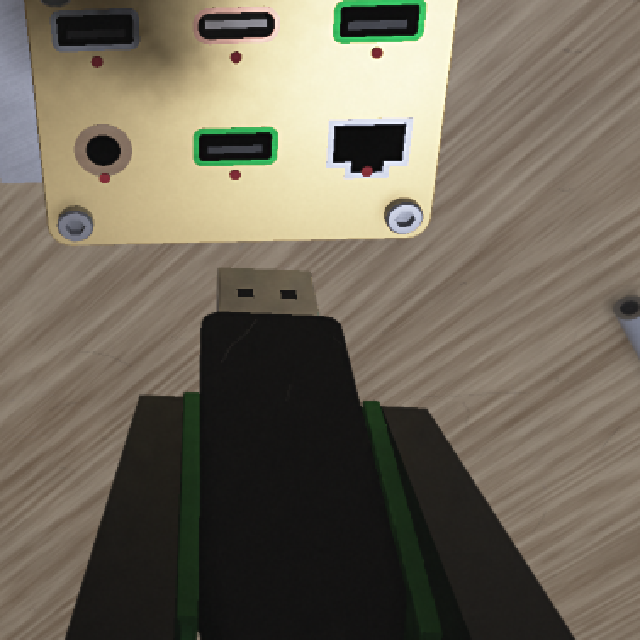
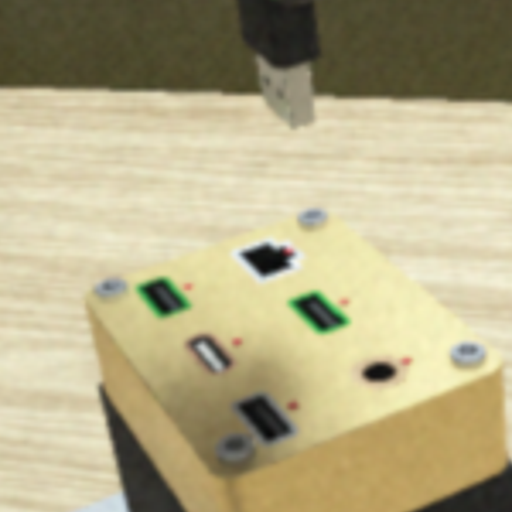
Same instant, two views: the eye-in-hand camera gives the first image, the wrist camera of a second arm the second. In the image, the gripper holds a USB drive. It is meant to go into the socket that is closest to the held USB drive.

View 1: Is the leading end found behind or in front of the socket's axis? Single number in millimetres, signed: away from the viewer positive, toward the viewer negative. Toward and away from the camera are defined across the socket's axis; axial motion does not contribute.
-0.3
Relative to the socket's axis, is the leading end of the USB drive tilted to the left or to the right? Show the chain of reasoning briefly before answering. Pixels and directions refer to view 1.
Leading end at (262, 282)
30 mm back along its center line: (282, 460)
If it were straight, that would be at (298, 465)
The difference has a component of 14.7 px to the left
At about 10.44 px/mm, that's 14.7 / 10.44 = 1.4 mm
Its tail end leans asin(1.4 / 30) = 3° that way, so its leading end points to the right
Answer: right
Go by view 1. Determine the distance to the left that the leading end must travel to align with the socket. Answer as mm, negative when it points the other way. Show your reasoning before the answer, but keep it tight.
Leading end at (262, 282), socket at (235, 146)
Gap along the axis ≈ 41.0 mm
Pushed straight in, it lands at (236, 145)
Its miss has a component of 1.2 px to the right
Scale that way ≈ 5.73 px/mm
Offset = 1.2 / 5.73 = 0.2 mm
Answer: 0.2
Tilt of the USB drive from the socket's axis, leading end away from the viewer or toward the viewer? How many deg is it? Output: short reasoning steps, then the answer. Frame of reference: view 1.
Leading end at (262, 282)
30 mm back along its center line: (282, 460)
If it were straight, that would be at (298, 465)
The difference has a component of 7.0 px toward the viewer
At about 7.65 px/mm, that's 7.0 / 7.65 = 0.9 mm
Its tail end leans asin(0.9 / 30) = 2° that way, so its leading end points away from the viewer
Answer: away, 2°
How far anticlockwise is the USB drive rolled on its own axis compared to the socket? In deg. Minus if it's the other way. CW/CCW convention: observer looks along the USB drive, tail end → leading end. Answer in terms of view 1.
-2
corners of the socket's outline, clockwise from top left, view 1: (198, 134), (272, 132), (271, 159), (199, 161)
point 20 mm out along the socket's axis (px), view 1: (246, 203)
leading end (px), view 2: (289, 113)
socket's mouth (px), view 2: (318, 312)
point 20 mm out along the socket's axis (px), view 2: (306, 219)
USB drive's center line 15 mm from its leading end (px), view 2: (278, 32)
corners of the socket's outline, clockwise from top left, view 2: (290, 301), (315, 292), (347, 323), (321, 332)
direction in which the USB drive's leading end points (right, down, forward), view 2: [0.11, 0.81, 0.57]
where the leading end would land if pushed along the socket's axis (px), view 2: (316, 312)
